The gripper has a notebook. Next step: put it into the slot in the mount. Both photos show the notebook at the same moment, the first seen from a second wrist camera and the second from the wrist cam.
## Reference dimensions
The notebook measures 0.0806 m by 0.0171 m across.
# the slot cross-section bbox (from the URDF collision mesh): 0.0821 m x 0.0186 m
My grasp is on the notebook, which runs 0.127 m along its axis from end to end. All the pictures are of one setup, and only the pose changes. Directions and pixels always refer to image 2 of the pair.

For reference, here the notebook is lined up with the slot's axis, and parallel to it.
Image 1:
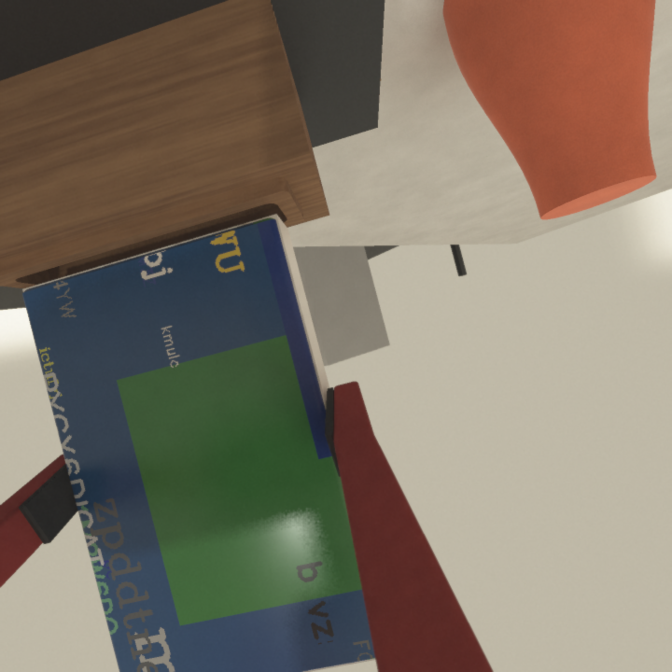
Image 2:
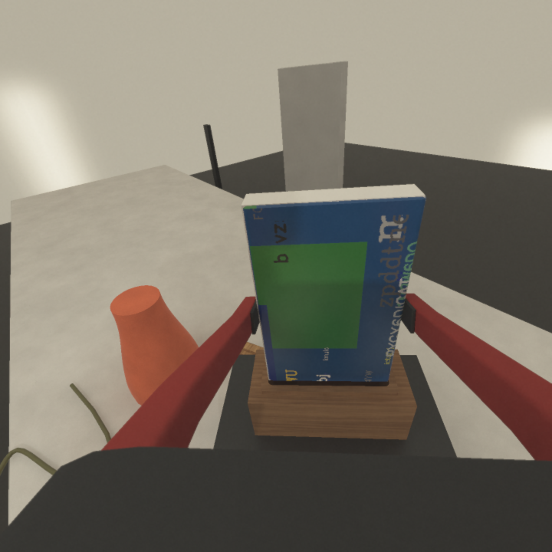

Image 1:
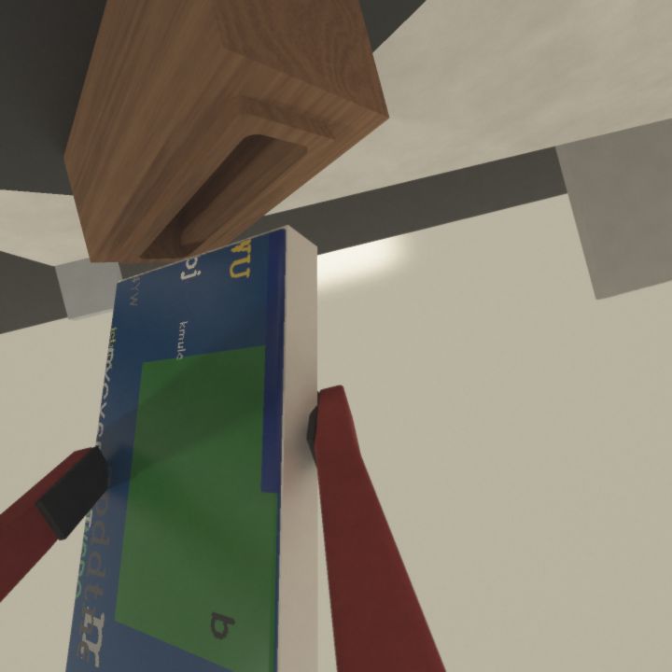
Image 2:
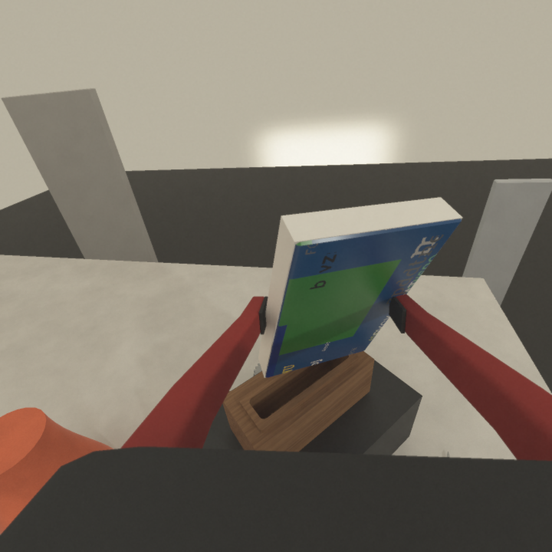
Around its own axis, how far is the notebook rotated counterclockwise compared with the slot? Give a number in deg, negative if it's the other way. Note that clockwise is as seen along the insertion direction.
-18
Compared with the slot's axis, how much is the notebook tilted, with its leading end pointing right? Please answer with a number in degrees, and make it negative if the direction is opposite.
-12
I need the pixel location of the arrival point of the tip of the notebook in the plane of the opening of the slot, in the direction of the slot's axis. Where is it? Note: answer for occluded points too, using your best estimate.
(313, 364)
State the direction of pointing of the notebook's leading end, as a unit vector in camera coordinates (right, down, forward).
[-0.12, 0.64, 0.76]
